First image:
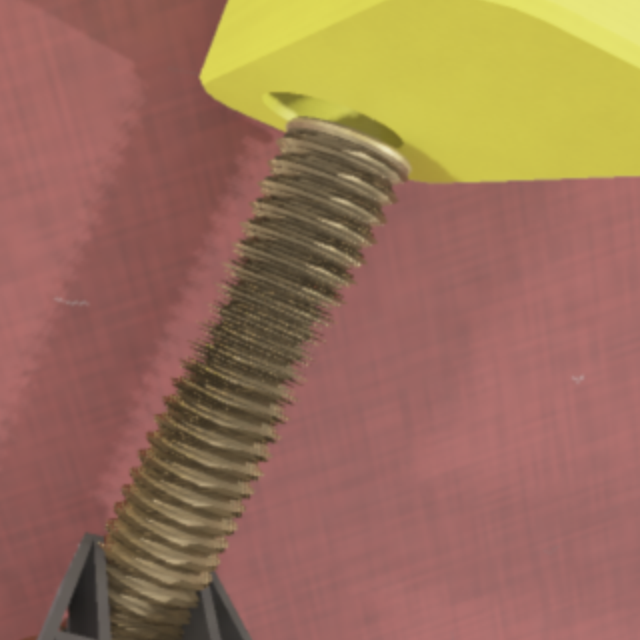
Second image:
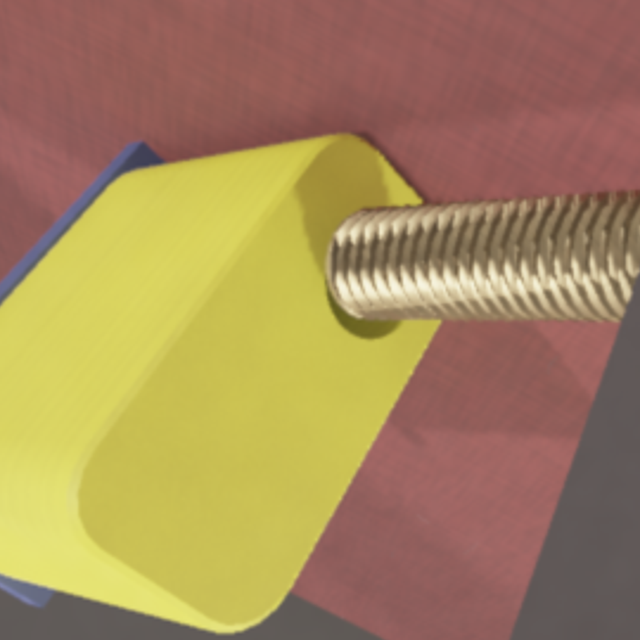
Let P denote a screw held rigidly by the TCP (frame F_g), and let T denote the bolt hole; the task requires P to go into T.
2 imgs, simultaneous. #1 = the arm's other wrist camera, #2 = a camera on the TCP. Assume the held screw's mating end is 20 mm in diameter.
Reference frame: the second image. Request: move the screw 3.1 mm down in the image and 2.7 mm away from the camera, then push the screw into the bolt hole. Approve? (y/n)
No. Swing the screw's back end 2° toward the camera, pivoting on its tip. Then make that move, and guide it straight in.
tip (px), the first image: [349, 143]
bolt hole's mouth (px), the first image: [331, 121]
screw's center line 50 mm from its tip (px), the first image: [205, 451]
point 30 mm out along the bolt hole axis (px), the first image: [250, 319]
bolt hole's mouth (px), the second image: [374, 279]
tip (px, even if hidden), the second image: [367, 262]
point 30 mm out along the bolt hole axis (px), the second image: [494, 273]
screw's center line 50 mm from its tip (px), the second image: [593, 256]
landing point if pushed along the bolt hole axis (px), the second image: [361, 263]
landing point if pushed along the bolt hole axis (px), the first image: [353, 132]

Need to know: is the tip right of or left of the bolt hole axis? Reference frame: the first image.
right
